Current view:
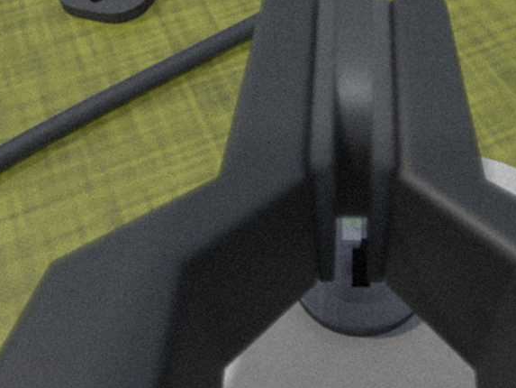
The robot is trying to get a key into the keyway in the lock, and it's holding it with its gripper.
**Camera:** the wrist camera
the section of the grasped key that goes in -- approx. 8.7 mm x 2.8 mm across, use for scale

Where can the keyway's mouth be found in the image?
(361, 262)
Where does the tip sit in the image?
(351, 240)
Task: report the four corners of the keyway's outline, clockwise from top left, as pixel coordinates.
(352, 238), (370, 238), (370, 287), (351, 287)
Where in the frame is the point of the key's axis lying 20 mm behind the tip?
(352, 169)
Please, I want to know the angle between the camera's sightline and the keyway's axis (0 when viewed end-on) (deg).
27
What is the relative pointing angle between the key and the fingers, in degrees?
90
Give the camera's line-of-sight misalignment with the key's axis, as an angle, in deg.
29
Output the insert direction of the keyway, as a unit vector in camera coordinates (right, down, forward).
[-0.02, 0.62, 0.79]
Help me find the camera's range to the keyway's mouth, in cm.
11.8 cm
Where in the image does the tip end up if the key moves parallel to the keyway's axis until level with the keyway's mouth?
(351, 254)
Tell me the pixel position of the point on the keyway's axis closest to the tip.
(361, 248)
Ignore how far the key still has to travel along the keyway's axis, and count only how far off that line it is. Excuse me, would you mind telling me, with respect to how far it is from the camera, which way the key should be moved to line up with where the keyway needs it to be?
Nearer the camera
